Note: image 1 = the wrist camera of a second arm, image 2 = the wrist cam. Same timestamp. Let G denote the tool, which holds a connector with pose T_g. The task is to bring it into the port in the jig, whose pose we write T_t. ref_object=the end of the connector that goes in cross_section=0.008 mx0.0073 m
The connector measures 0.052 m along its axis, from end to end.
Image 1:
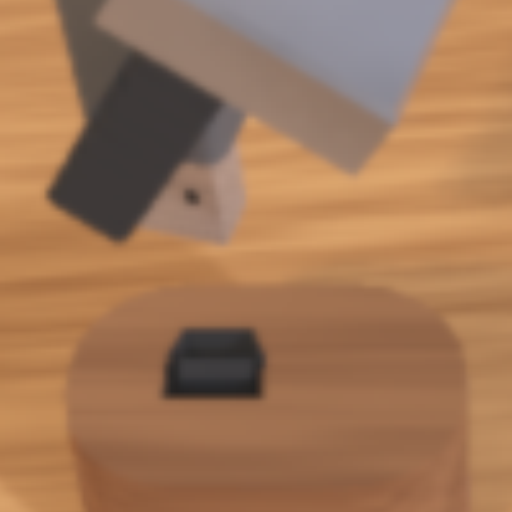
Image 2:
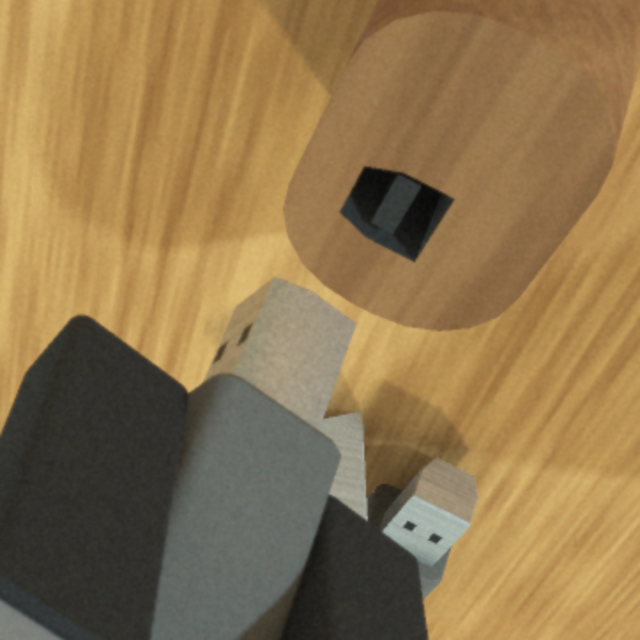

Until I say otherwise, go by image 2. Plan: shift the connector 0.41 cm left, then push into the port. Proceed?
No. That move goes the wrong way. Tilt the connector's tail end 2 deg left and 3 deg towards the camera, pivoting on its tip. Roll it 17 deg counterclockwise, as seen from its tail end. Shift the connector 0.41 cm right. Then push it straight in.
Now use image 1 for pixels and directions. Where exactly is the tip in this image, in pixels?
[197, 205]
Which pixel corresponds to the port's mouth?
[215, 362]
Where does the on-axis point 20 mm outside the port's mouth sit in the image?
[194, 203]
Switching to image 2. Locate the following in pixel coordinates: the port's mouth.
[393, 210]
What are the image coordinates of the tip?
[292, 315]
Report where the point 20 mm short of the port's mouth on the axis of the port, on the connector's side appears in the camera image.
[323, 377]
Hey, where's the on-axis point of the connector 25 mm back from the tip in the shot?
[185, 584]
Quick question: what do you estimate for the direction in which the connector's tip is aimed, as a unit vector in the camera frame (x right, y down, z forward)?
[0.29, -0.77, 0.58]
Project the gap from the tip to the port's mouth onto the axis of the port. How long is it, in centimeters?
1.54 cm
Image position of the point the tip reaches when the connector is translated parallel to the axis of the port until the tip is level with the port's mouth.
[348, 192]
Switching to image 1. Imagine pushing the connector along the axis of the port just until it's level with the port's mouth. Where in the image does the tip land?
[213, 326]
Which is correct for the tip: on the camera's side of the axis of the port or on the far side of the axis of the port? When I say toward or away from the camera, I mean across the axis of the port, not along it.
far side
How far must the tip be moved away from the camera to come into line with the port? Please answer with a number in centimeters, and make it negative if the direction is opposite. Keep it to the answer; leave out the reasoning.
-0.41
